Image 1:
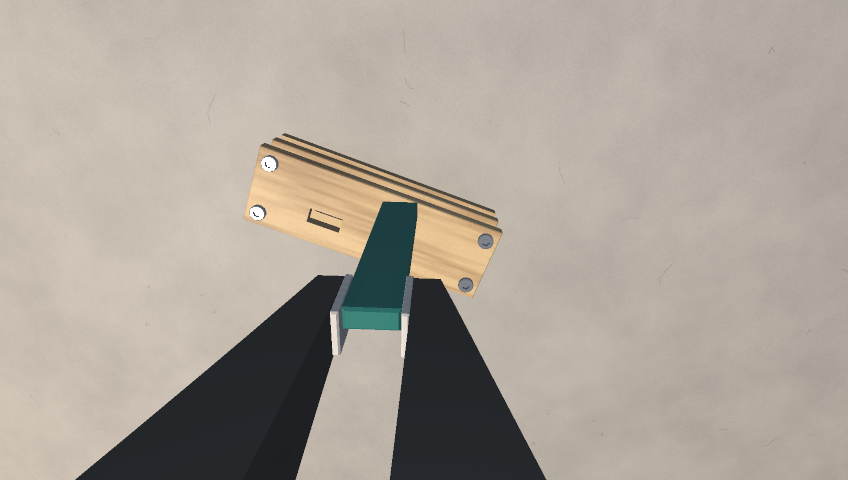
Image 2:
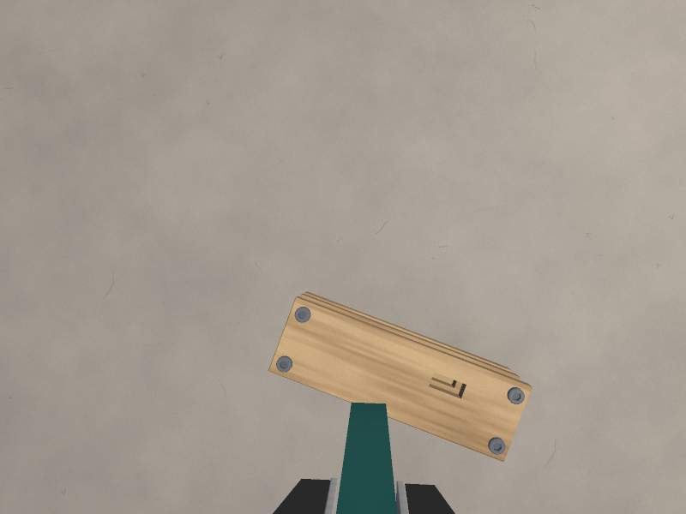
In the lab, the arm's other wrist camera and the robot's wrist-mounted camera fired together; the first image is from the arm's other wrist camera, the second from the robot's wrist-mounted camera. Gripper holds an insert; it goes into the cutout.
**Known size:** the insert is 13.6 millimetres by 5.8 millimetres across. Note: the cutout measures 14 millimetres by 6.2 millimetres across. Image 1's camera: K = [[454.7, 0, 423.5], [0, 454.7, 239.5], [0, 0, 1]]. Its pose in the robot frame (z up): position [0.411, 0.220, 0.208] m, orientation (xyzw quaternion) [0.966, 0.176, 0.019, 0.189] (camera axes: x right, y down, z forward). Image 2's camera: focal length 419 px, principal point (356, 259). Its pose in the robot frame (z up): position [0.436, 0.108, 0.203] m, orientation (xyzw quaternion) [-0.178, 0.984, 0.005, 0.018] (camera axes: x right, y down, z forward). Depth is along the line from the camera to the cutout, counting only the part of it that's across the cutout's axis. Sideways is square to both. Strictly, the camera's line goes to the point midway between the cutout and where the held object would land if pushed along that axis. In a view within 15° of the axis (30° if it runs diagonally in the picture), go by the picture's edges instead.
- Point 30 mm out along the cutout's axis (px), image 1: (304, 248)
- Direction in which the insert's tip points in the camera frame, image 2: [0.04, 0.00, 1.00]
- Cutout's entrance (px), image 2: (447, 385)
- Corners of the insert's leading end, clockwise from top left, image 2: (353, 403), (384, 404), (383, 415), (353, 414)
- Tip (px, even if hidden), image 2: (368, 409)
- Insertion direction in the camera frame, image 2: [0.04, 0.00, 1.00]
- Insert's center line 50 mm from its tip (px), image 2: (367, 475)
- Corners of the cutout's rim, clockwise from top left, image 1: (310, 208), (342, 219), (338, 232), (306, 221)
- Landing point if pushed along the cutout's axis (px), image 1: (401, 203)
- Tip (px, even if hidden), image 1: (400, 208)
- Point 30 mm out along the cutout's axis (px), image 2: (463, 412)
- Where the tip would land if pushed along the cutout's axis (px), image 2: (368, 403)
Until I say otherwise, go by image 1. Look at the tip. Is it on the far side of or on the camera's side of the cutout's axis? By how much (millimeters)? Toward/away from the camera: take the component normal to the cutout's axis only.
Camera's side, 21.8 mm
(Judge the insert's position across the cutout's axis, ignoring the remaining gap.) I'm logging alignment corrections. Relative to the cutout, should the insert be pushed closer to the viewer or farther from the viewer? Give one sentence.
It should be pushed farther from the viewer.
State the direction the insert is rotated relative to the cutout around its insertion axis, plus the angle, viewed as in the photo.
counterclockwise, 19°
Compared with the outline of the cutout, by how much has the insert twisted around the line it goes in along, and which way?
Anticlockwise, 19°.
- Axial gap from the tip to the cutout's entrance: 7.1 mm
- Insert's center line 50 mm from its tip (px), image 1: (386, 261)
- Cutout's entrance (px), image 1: (324, 220)
